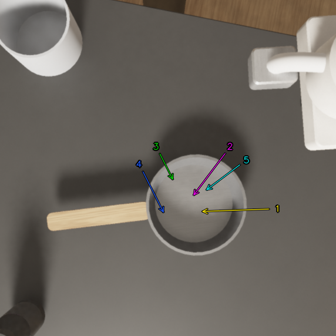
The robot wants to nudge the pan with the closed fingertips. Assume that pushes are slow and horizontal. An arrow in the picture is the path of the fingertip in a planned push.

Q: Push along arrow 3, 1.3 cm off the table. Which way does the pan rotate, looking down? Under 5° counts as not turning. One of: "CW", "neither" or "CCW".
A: neither
